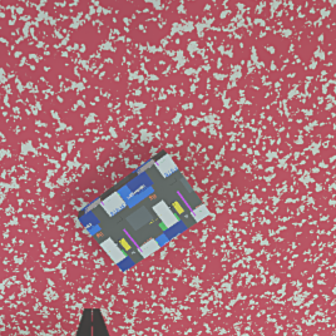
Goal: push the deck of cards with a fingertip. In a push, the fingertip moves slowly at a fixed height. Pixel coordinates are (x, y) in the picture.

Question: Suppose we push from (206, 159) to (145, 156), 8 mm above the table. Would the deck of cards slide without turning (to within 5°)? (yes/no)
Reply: no
